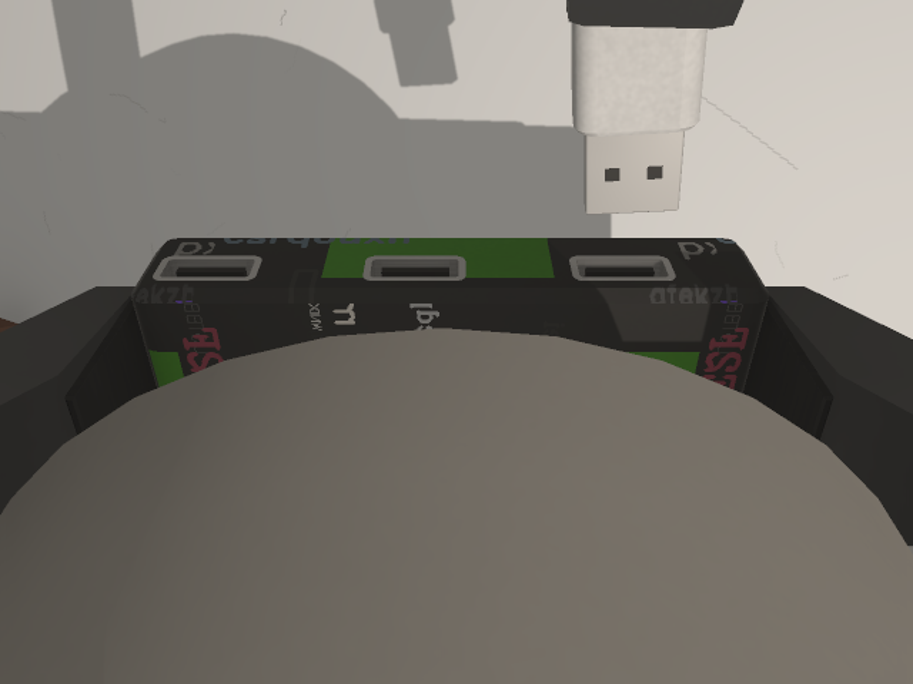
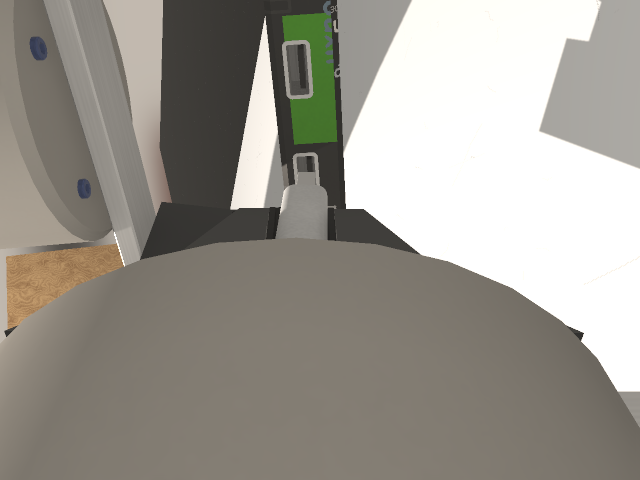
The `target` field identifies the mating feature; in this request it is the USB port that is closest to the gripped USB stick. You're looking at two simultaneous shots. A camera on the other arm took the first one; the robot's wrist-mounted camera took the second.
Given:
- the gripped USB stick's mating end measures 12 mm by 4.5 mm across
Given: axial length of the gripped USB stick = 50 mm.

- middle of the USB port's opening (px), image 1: (621, 268)
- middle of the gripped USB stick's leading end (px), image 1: (630, 205)
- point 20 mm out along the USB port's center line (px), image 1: (640, 131)
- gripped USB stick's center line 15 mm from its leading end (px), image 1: (634, 95)
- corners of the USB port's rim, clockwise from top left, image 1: (575, 259), (661, 259), (669, 277), (579, 277)
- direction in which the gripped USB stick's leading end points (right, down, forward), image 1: [0.10, 0.80, 0.59]
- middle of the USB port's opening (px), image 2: (306, 176)
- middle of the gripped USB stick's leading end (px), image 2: (306, 193)
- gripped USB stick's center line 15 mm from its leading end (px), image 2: (304, 218)
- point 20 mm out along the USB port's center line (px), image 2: (306, 213)
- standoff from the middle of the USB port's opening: 9.7 mm
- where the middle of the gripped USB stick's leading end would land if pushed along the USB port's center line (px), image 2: (306, 176)
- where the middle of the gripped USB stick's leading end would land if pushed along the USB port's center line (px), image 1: (621, 268)
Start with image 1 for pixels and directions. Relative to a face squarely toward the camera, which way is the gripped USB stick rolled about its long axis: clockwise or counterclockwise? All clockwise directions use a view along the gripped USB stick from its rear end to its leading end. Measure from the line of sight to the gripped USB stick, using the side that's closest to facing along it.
counterclockwise
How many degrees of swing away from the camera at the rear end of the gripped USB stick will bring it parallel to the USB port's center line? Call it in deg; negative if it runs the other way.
3
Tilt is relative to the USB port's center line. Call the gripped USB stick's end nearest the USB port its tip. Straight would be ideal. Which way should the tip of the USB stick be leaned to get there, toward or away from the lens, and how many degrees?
Toward the lens, 3°
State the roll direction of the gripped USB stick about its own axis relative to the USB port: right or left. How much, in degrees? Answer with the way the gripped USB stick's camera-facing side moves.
5° left
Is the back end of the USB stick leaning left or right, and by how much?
Left, 5°
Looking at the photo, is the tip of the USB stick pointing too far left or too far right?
It's pointing too far right.
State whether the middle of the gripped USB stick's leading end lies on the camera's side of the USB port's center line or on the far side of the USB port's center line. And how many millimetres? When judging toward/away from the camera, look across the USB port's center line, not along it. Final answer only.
0.0 mm
